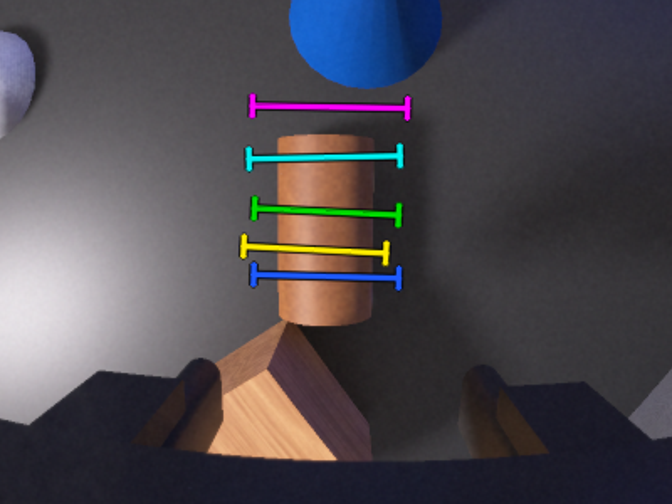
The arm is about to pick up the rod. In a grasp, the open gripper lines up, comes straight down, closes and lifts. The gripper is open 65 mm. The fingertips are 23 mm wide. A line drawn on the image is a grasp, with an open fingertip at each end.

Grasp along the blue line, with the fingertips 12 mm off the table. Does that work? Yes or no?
Yes
